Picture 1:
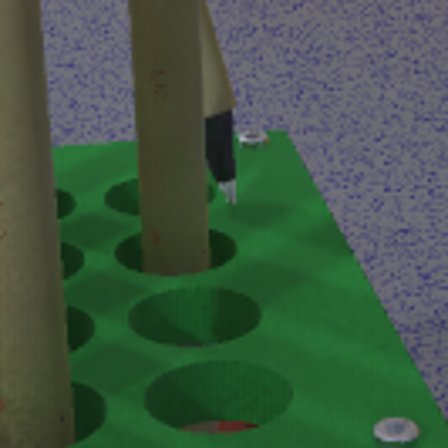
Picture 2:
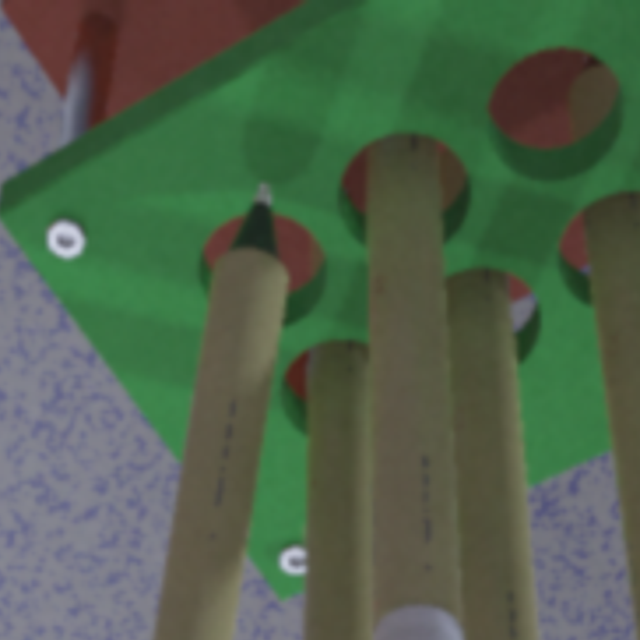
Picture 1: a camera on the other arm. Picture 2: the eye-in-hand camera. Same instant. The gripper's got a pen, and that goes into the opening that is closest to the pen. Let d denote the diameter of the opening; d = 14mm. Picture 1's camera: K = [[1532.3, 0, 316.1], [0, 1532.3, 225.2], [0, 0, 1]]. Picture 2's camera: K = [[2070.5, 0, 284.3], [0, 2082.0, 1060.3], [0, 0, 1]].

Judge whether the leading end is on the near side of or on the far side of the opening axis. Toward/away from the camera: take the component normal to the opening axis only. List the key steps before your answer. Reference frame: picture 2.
Picture 2: leading end at (264, 186), opening at (263, 272)
Picture 1: leading end at (233, 203), opening at (160, 195)
Let g be the gap along the axis, d the offset away from picture 2's camera, and s the offset to the right in picture 2
s ≈ -0.2 mm
In picture 2 it looks -8.4 mm out along the axis: 0.52 g + 0.86 d = -8.4
In picture 1 it looks -1.4 mm out along the axis: 0.93 g + 0.18 d - 0.32 s = -1.4
Solving: g = 0.4 mm, d = -10.0 mm
Answer: near side
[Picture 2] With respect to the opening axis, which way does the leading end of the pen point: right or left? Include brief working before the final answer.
Leading end at (264, 186)
50 mm back along its center line: (198, 601)
If it were straight, that would be at (250, 482)
The difference has a component of 48.0 px left
At about 10.74 px/mm, that's 48.0 / 10.74 = 4.5 mm
Its tail end leans asin(4.5 / 50) = 5° that way, so its leading end points right
Answer: right
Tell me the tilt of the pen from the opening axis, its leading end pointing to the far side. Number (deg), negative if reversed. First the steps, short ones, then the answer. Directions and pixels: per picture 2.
Leading end at (264, 186)
50 mm back along its center line: (198, 601)
If it were straight, that would be at (250, 482)
The difference has a component of 141.7 px to the far side
At about 8.75 px/mm, that's 141.7 / 8.75 = 16.2 mm
Its tail end leans asin(16.2 / 50) = 19° that way, so its leading end points to the near side
Answer: -19
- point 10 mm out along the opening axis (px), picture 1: (156, 119)
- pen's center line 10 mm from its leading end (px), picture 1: (209, 125)
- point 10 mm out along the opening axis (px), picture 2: (260, 325)
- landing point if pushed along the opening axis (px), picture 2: (265, 185)
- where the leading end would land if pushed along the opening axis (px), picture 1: (233, 205)
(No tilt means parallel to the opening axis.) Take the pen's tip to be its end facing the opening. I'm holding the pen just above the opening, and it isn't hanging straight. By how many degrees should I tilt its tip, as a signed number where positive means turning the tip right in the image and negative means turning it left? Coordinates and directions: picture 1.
-14°
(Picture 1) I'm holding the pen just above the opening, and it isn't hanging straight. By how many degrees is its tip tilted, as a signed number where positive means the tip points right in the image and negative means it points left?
14°
